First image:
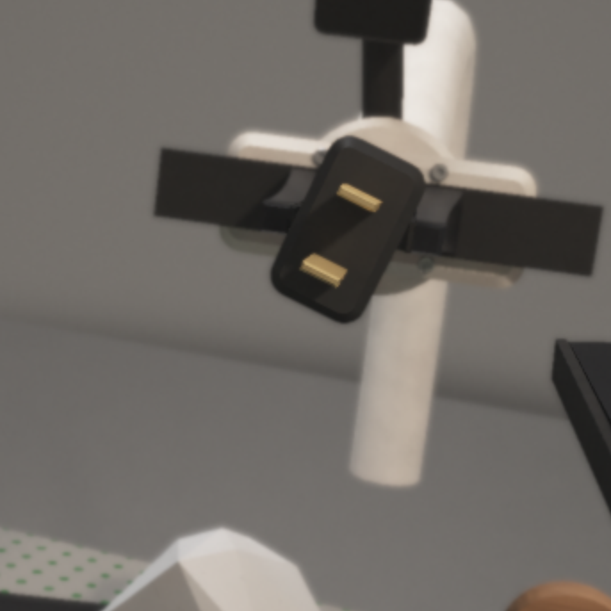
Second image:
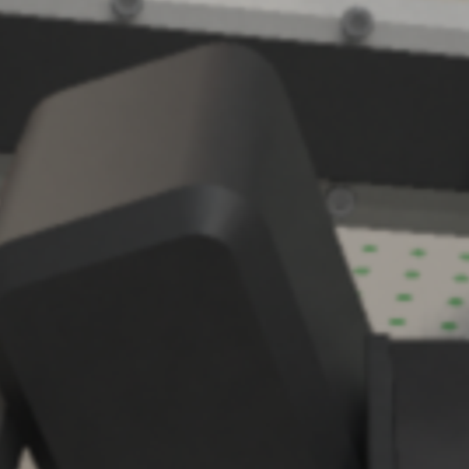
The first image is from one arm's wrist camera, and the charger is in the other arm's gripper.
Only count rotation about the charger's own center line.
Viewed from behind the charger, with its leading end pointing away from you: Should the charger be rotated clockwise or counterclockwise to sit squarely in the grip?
clockwise
